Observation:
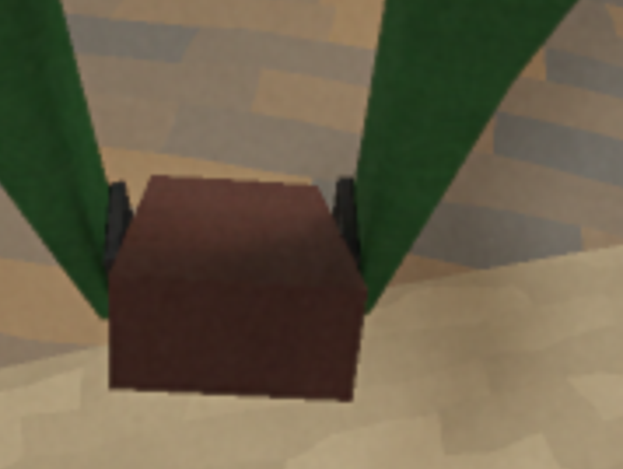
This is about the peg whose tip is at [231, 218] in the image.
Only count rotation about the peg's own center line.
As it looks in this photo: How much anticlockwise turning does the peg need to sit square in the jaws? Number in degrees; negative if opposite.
5

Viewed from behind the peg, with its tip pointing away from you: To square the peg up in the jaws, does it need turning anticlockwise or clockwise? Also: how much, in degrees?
anticlockwise, 5°

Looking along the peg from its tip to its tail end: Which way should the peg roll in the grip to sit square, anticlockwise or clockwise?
clockwise
